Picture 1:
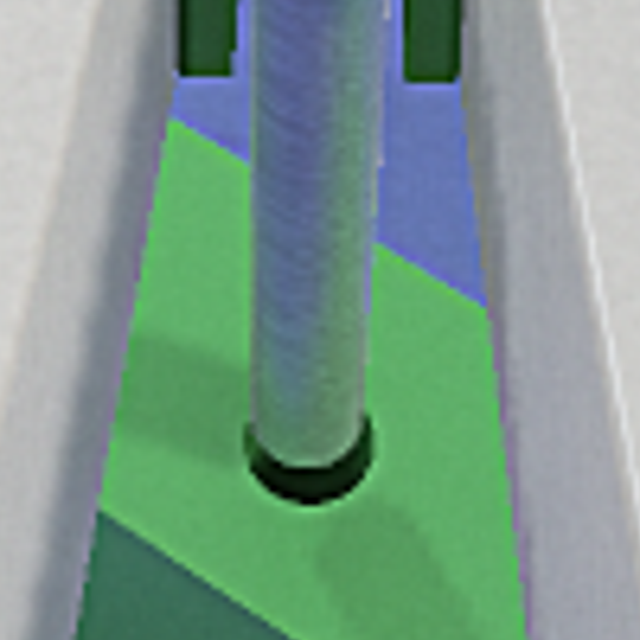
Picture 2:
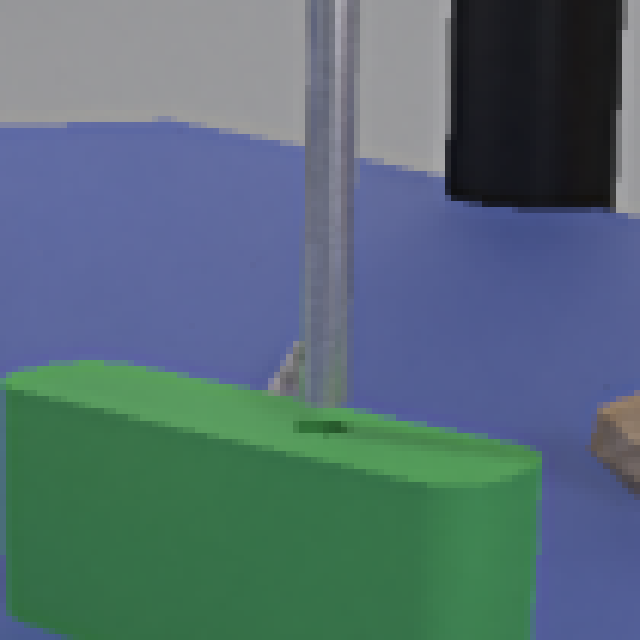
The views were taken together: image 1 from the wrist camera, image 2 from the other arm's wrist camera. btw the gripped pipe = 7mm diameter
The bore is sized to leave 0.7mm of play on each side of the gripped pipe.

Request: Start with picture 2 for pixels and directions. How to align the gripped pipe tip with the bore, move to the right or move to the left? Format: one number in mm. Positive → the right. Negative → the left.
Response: -0.2

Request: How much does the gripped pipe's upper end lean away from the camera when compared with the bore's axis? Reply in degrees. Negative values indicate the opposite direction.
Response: 0
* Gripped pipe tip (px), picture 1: (306, 414)
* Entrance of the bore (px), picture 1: (309, 442)
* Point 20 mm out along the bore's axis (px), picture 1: (314, 291)
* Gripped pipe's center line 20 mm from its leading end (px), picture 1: (311, 259)
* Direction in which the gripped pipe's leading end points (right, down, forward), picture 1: [-0.03, 0.64, 0.77]
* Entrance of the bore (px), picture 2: (322, 426)
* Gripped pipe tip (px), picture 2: (324, 401)
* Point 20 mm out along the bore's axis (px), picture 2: (325, 286)
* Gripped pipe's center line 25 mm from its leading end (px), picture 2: (328, 224)
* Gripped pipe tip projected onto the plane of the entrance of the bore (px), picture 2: (323, 427)
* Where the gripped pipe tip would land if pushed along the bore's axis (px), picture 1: (306, 440)
